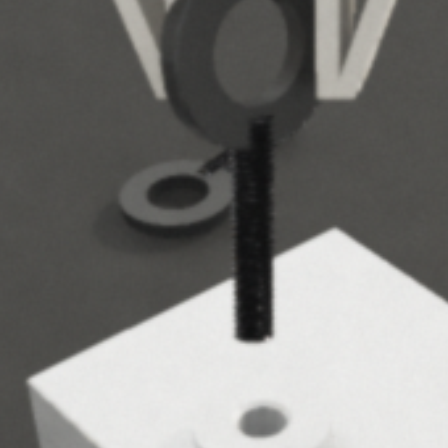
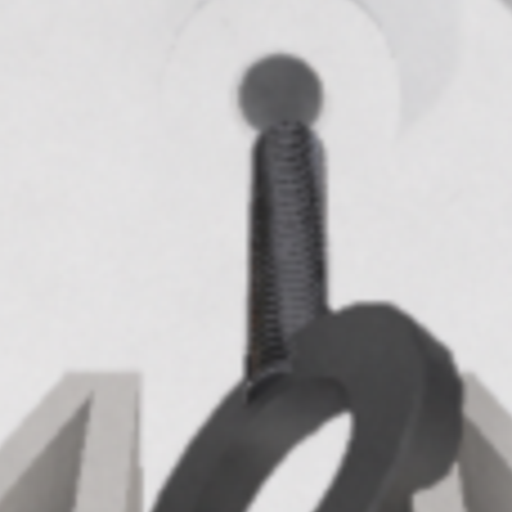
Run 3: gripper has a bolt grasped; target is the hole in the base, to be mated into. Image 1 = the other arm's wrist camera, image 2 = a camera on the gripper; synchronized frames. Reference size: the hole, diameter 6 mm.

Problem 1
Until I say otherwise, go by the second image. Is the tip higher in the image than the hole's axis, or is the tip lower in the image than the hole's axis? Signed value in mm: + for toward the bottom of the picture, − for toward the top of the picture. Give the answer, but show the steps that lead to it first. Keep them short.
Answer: Tip at [288, 152], hole at [281, 98]
Gap along the axis ≈ 11.2 mm
Pushed straight in, it lands at [287, 116]
Its miss has a component of 18.2 px toward the bottom of the picture
Scale that way ≈ 14.58 px/mm
Offset = 18.2 / 14.58 = 1.2 mm
Answer: 1.2

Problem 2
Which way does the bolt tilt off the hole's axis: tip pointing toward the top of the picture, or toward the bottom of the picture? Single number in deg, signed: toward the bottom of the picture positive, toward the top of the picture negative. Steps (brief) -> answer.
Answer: Tip at [288, 152]
30 mm back along its center line: [288, 463]
If it were straight, that would be at [291, 286]
The difference has a component of 186.6 px toward the bottom of the picture
At about 19.89 px/mm, that's 186.6 / 19.89 = 9.4 mm
Its tail end leans asin(9.4 / 30) = 18° that way, so its tip points toward the top of the picture
Answer: -18
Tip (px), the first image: [253, 337]
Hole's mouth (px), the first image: [261, 419]
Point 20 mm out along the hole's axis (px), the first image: [250, 281]
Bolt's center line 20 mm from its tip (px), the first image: [252, 164]
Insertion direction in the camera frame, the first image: [0.12, 0.71, 0.69]
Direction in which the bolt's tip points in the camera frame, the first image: [0.04, 0.89, 0.45]
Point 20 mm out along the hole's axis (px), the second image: [281, 164]
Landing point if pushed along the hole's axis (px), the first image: [259, 412]

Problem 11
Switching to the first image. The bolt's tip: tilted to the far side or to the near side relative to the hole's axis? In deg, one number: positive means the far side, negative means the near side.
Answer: -18

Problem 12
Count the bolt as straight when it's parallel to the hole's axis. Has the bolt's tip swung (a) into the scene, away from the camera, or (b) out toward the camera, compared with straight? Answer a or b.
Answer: b
